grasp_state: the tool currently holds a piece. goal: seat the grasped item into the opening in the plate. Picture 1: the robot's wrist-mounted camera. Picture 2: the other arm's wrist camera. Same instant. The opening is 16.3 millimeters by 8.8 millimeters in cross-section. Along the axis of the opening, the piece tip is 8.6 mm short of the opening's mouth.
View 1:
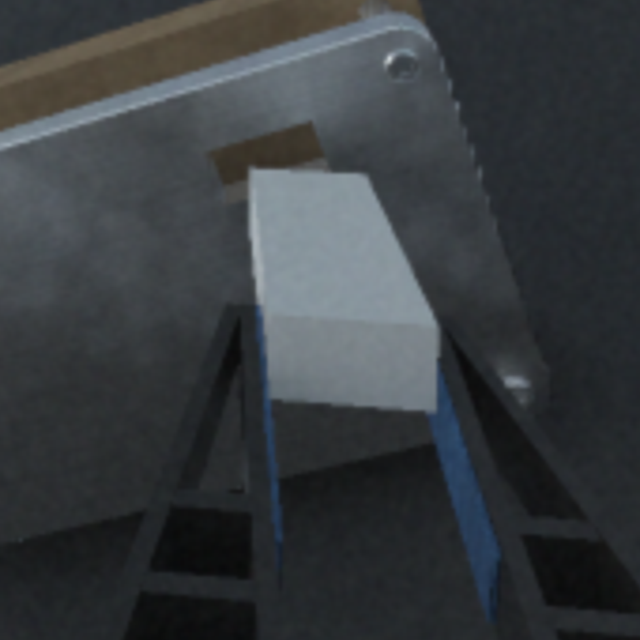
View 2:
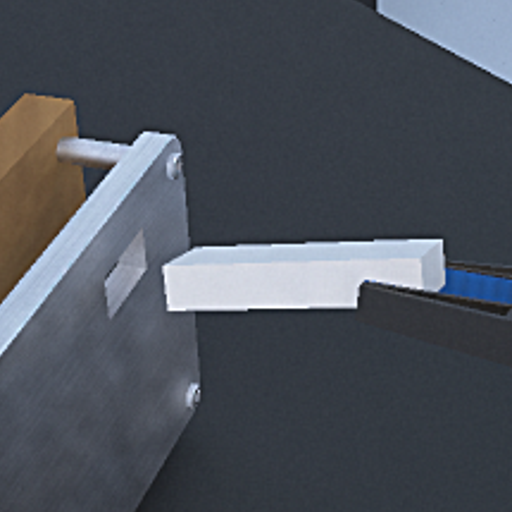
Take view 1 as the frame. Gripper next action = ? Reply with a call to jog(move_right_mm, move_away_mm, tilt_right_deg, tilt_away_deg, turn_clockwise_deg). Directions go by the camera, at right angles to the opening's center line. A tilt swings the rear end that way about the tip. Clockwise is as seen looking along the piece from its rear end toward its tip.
jog(-4.8, -1.4, -1, 11, -20)
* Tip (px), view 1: (307,200)
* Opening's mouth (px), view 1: (267,163)
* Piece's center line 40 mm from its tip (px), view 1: (344,337)
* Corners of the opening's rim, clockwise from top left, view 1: (203,152), (311,120), (331,175), (223,205)
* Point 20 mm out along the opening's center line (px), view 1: (276,240)
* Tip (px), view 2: (182,278)
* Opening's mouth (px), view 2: (126,273)
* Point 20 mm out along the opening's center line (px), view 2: (233,292)
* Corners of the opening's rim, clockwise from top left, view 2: (142,227), (146,269), (109,320), (104,278)
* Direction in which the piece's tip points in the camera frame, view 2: [-0.94, 0.02, 0.35]
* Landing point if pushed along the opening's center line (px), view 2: (137,270)
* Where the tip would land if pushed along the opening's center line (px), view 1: (301,169)
